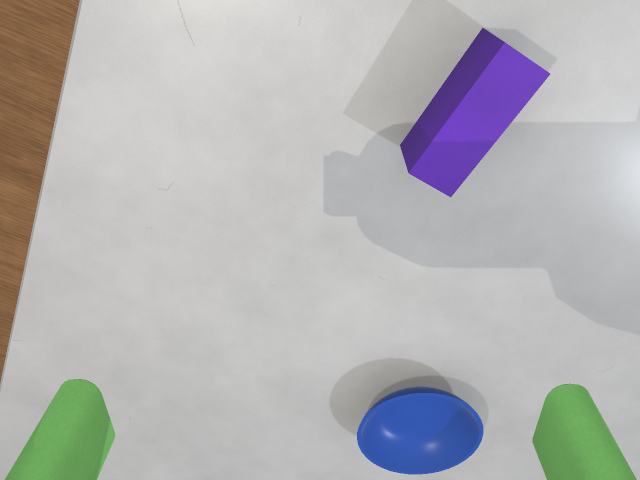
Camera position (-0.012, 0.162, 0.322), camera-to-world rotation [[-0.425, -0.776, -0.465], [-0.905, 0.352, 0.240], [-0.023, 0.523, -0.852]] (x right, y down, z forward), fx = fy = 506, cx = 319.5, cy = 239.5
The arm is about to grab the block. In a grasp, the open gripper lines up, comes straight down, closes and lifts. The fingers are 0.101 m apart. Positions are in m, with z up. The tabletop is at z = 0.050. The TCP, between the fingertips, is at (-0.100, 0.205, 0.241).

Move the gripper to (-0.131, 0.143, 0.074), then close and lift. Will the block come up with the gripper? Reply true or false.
true

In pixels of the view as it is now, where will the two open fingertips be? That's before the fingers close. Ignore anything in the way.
(364, 153) and (560, 153)

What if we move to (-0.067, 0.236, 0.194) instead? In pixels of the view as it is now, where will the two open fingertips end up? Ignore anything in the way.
(19, 243) and (352, 244)

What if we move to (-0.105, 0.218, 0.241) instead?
(79, 437) and (487, 443)
